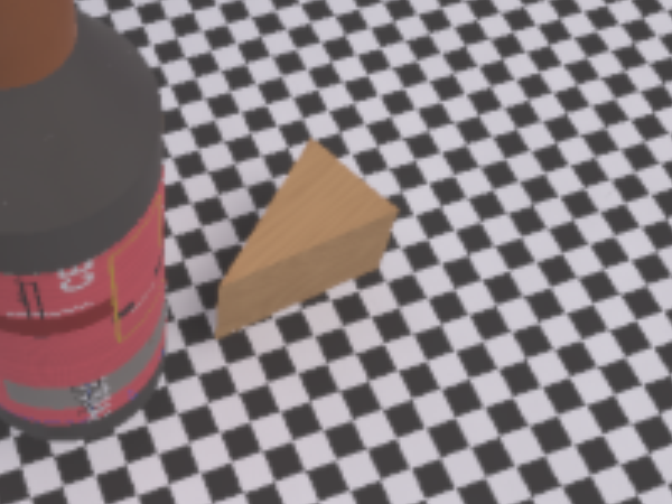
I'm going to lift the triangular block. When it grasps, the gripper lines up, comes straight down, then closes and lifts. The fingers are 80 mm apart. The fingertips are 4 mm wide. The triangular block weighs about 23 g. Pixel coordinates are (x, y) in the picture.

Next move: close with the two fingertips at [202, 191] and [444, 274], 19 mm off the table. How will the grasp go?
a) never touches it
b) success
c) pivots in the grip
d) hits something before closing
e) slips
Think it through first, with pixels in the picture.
Way in: clear.
The fingers overlap it by 17 mm from their tips.
Width at the pads: 31 mm
Once gripped, the pads press on it about 15° from head-on.
Weight: about 23 g
Center of mass: [304, 239], 7 mm horizontally from the middle of where it's gripped
The pads can hold that.
Answer: b
